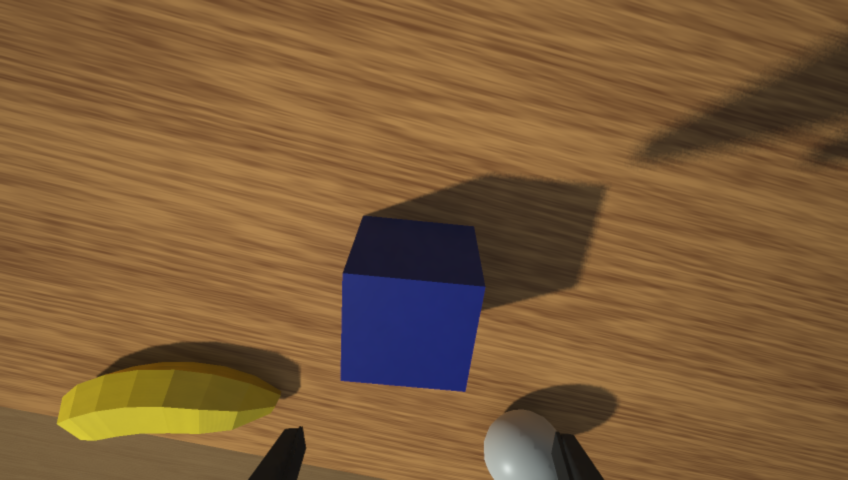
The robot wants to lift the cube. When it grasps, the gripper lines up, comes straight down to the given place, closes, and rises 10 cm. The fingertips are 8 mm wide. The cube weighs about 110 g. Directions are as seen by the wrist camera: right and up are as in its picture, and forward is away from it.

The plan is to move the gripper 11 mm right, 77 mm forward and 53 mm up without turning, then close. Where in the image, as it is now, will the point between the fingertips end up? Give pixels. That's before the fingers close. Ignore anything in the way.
(453, 230)

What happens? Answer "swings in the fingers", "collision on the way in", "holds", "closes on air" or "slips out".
collision on the way in
